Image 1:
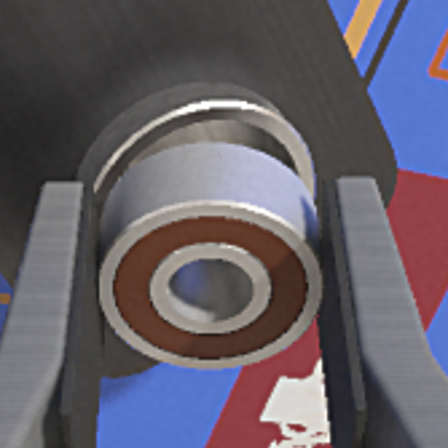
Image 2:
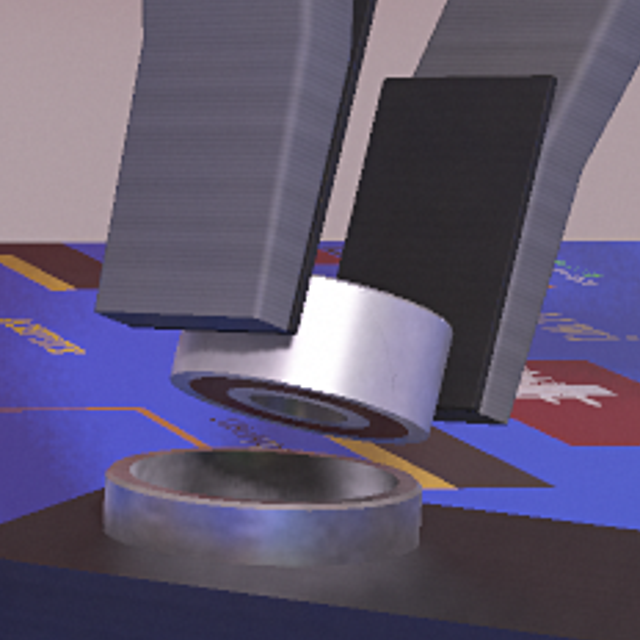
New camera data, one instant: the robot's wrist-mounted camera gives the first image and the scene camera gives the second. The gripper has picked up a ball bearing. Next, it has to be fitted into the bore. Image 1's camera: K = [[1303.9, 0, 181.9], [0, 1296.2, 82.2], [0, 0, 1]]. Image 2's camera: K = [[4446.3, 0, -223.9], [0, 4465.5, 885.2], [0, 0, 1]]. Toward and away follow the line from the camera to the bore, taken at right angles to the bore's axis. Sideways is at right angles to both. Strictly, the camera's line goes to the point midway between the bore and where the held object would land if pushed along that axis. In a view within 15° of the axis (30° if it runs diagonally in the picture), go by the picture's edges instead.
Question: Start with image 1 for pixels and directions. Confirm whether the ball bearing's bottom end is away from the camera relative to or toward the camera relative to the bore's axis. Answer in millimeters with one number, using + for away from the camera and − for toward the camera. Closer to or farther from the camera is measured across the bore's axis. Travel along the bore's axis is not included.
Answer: -2.6

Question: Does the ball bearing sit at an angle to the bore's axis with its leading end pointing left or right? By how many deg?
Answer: right, 21°

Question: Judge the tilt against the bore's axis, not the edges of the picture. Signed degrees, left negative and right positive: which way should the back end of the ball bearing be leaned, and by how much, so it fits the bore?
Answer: +21°

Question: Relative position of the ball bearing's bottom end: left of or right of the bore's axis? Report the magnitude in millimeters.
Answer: left, 0.4 mm

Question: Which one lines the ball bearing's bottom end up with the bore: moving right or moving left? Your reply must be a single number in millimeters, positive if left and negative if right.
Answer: -0.4
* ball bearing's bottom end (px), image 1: (209, 228)
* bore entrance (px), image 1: (203, 213)
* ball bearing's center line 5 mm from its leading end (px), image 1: (209, 261)
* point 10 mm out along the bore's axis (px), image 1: (238, 264)
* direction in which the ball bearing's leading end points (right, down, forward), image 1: [0.01, -0.56, 0.83]
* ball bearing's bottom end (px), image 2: (298, 408)
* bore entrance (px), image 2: (263, 475)
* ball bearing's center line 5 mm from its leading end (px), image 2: (312, 350)
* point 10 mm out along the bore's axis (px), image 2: (270, 356)
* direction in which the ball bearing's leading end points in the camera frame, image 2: [-0.24, 0.97, -0.03]
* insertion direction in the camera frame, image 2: [-0.03, 0.96, 0.27]
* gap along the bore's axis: 5.9 mm
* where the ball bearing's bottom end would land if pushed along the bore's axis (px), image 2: (294, 477)
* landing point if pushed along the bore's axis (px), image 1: (189, 200)
